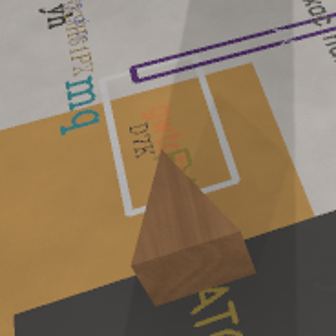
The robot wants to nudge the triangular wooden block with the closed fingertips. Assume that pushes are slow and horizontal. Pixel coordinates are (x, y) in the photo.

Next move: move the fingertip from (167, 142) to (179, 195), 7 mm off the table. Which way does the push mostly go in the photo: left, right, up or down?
down

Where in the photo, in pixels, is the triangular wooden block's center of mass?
(187, 234)

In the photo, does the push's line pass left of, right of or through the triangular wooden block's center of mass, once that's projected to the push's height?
Through it

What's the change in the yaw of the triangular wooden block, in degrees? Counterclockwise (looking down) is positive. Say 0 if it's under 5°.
0
